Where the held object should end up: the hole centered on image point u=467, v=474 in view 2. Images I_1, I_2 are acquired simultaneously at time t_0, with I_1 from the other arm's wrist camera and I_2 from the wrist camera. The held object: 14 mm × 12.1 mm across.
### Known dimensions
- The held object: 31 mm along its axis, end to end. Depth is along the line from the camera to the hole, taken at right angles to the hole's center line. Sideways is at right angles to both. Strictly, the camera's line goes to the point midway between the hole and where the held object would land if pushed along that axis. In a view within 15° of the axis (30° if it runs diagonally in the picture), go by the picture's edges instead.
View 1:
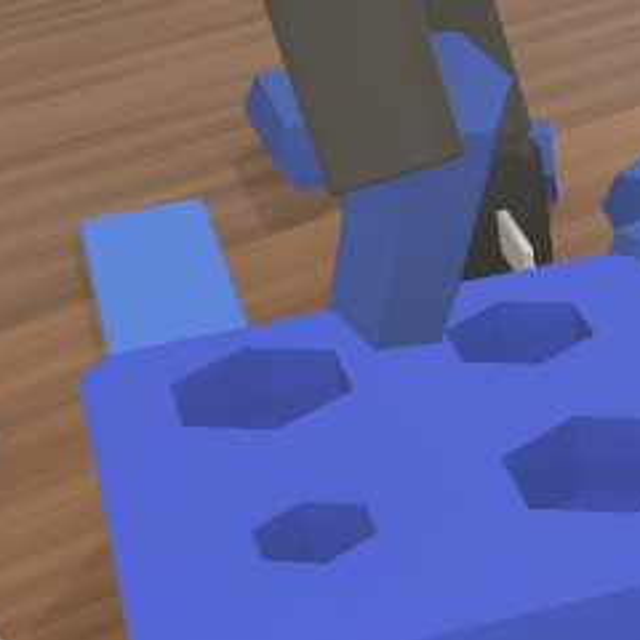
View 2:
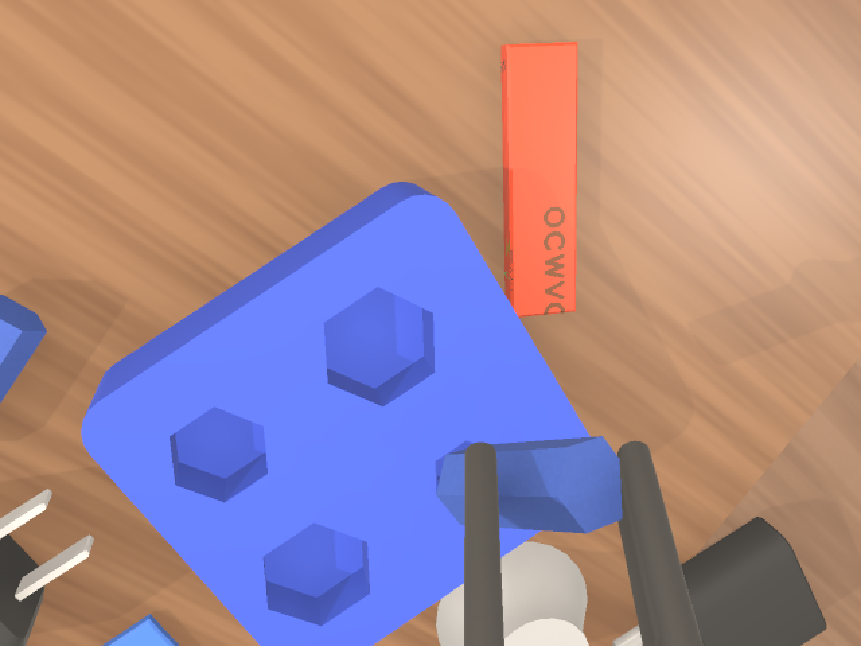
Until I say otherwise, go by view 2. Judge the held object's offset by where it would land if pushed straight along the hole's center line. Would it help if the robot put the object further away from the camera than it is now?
Yes
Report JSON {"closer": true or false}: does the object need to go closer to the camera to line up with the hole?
{"closer": false}
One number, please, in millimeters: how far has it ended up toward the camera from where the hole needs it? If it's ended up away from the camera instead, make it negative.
+13 mm
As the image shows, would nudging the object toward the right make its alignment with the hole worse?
No
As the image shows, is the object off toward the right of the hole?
No
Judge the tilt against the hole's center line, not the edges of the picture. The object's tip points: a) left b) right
a
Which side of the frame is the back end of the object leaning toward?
Right
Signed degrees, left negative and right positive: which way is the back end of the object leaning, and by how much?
+29°
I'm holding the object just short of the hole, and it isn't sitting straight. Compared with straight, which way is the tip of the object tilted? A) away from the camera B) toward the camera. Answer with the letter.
A
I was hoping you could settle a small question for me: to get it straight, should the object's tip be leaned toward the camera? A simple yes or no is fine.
Yes
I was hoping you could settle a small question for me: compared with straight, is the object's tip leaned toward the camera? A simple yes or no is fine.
No
